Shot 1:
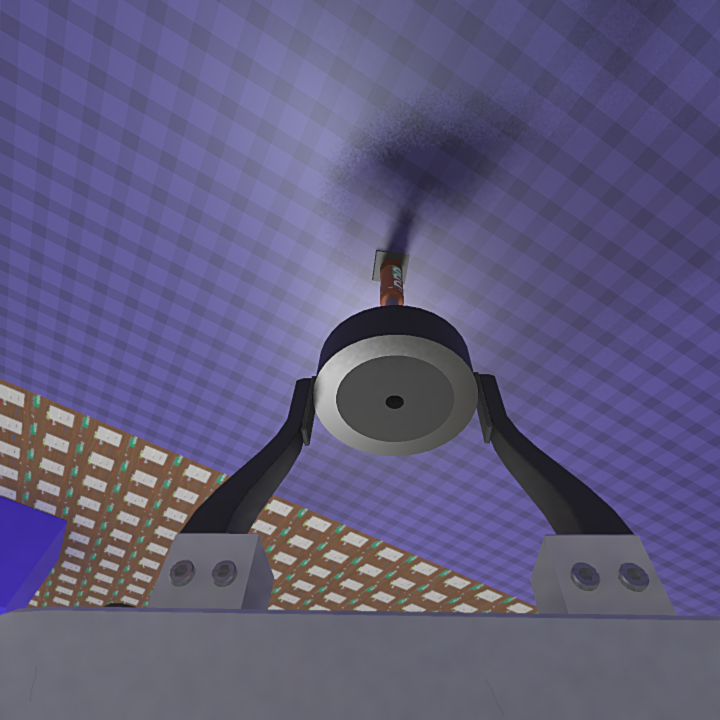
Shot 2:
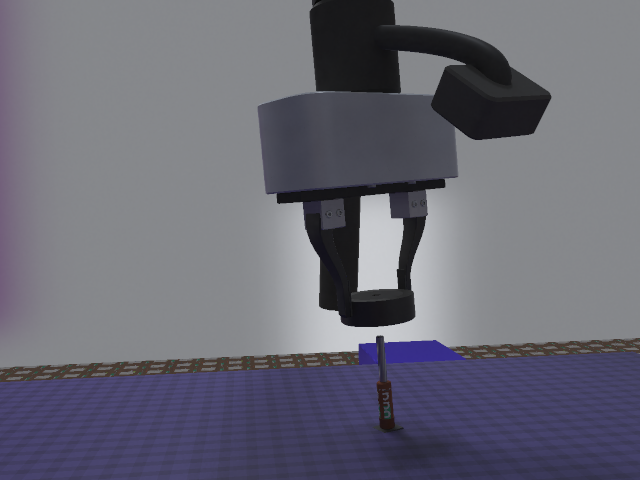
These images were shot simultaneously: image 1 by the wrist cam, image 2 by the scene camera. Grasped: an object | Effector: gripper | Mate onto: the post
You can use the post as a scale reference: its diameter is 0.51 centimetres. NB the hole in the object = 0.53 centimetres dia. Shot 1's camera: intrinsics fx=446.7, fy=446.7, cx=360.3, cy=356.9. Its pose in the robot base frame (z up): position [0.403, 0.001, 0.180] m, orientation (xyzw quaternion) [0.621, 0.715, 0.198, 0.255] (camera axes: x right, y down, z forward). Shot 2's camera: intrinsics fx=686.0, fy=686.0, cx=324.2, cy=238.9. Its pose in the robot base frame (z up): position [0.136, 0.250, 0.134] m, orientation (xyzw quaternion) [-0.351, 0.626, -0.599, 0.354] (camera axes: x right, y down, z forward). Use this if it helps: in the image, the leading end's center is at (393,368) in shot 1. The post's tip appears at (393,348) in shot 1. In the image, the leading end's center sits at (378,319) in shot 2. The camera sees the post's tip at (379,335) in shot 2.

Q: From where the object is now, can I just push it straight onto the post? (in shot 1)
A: Yes. It's lined up and straight, so guide it straight on.
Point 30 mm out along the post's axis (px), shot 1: (394,411)
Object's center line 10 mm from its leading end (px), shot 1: (394,389)
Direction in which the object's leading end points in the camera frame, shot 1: [0.04, -0.61, 0.79]
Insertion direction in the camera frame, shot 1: [0.04, -0.61, 0.79]
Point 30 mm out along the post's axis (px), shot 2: (375,288)
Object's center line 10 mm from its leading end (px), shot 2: (376,303)
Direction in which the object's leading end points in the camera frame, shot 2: [0.09, 0.99, 0.07]
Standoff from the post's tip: 1.1 cm
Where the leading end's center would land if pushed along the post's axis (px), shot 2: (379,335)
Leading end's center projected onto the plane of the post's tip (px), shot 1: (393,348)
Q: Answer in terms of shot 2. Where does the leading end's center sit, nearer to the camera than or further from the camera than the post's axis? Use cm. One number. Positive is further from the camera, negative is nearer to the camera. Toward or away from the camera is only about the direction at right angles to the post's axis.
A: 0.0
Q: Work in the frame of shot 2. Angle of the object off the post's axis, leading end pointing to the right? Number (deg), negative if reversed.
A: 0
